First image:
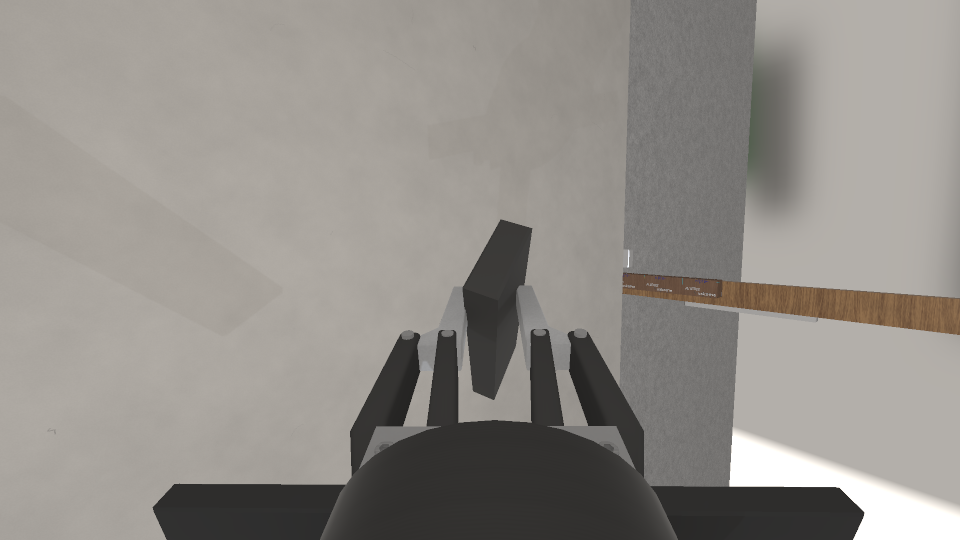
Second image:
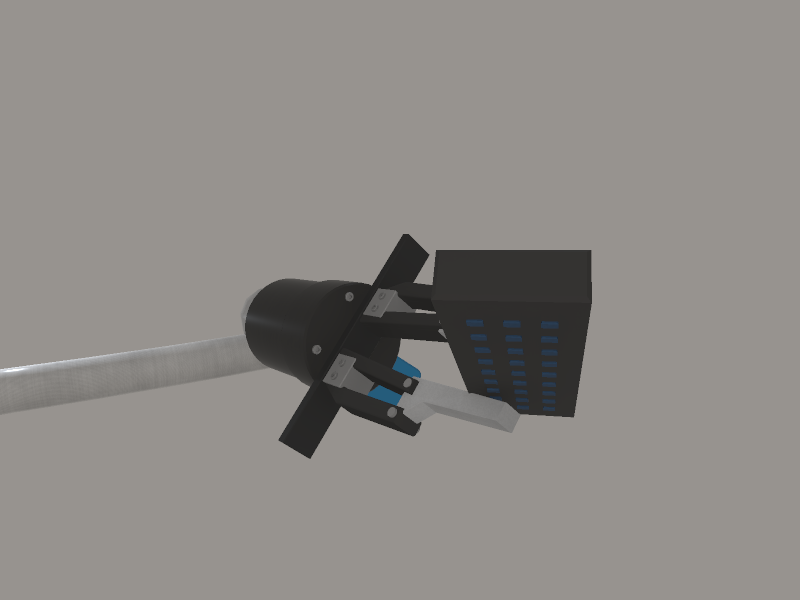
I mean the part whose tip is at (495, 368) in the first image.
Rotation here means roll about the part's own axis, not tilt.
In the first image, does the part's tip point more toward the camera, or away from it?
Away
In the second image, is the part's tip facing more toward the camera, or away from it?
Toward
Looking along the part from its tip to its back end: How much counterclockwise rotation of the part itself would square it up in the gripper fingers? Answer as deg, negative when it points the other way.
-23
